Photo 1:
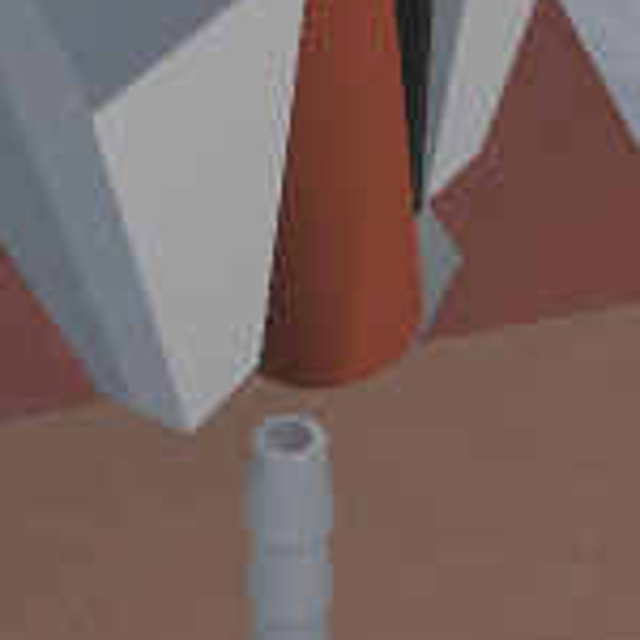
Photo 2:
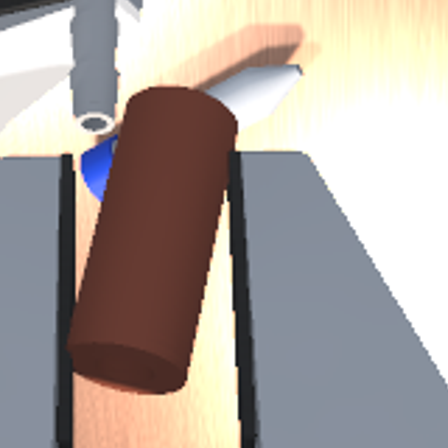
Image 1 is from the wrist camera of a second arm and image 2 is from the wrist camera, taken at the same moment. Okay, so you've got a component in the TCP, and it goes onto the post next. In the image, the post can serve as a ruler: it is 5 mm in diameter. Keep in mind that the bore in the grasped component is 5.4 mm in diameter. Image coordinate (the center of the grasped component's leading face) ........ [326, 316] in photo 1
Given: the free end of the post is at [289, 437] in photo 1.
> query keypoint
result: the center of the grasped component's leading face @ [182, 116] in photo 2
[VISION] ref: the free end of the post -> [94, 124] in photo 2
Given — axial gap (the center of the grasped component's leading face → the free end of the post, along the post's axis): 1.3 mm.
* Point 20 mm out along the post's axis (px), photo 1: [289, 107]
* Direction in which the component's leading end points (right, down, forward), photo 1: [0.12, 0.50, 0.86]
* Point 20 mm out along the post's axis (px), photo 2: [94, 311]
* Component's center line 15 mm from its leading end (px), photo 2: [150, 254]
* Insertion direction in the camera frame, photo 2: [-0.02, -0.89, 0.46]
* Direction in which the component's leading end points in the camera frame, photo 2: [0.20, -0.87, 0.45]
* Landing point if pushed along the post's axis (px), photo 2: [181, 105]
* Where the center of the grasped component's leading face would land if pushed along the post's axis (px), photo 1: [326, 335]
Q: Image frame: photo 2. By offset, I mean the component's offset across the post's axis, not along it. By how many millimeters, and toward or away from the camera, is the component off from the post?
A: 3.1 mm toward the camera.
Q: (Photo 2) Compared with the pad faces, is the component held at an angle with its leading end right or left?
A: Right
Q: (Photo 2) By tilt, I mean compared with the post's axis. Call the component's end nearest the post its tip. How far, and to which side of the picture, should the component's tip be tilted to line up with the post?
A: 13° to the left
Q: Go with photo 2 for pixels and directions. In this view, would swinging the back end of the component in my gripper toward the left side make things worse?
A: Yes
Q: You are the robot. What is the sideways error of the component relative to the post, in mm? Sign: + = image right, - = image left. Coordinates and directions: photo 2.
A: +8.5 mm
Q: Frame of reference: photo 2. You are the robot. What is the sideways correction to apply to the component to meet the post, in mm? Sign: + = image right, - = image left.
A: -8.5 mm
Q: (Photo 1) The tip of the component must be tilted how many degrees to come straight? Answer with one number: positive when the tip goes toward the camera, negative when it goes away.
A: +11°
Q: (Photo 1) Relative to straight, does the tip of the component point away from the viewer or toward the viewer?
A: away
